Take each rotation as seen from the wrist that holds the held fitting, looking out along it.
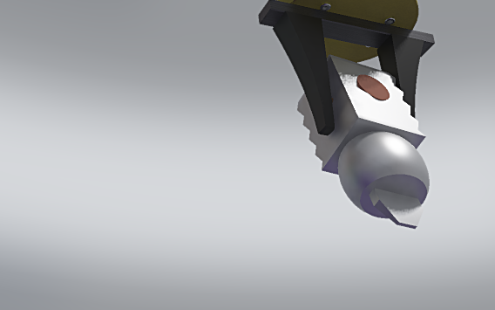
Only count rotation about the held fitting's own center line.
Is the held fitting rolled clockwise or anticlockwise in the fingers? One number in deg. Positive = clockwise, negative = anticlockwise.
-6
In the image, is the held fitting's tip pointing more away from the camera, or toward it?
toward
